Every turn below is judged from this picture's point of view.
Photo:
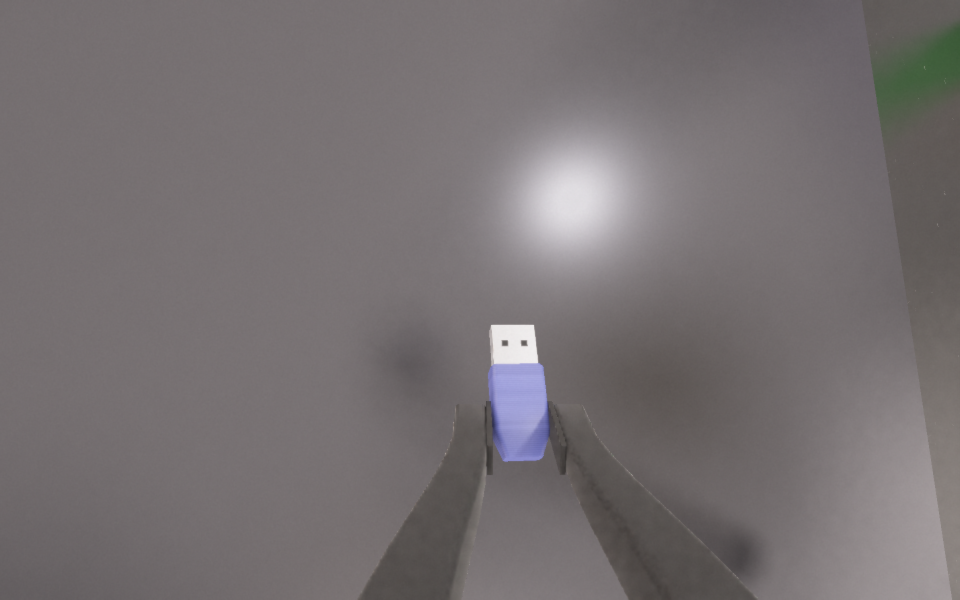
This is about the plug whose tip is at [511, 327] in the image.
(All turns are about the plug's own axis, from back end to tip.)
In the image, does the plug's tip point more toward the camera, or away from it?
Away
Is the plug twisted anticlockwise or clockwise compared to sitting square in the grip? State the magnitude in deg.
Clockwise, 7 deg
